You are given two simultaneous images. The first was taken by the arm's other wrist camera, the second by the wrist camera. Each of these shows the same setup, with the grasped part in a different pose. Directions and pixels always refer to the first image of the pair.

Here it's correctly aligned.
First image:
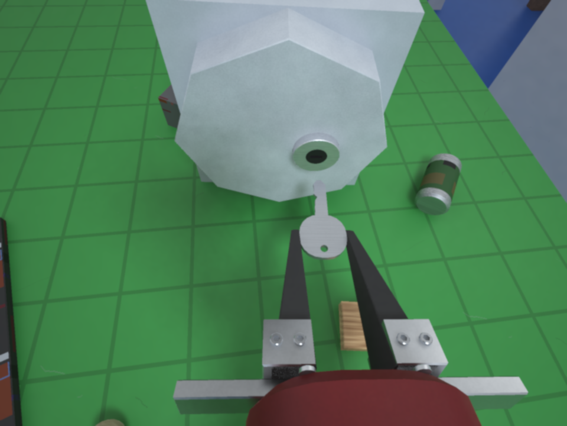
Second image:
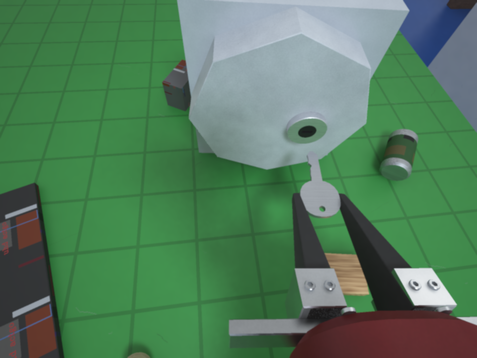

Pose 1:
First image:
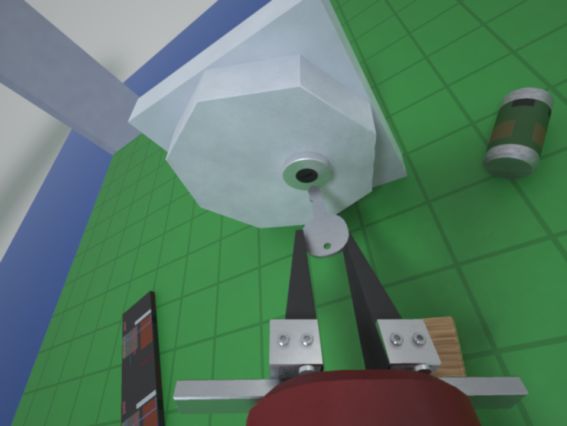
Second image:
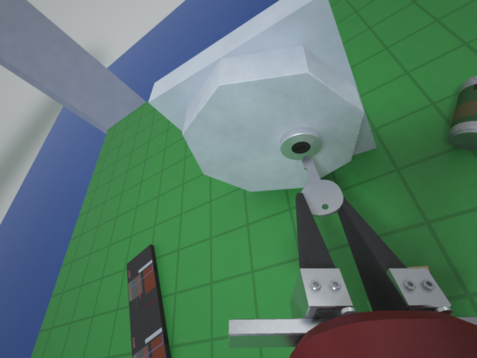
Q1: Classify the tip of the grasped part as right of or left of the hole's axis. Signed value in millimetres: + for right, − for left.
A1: 3

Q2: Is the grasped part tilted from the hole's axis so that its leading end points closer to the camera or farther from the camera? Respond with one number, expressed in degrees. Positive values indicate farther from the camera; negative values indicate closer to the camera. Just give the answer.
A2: 6

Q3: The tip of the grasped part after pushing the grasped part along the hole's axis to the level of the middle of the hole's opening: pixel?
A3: (312, 182)
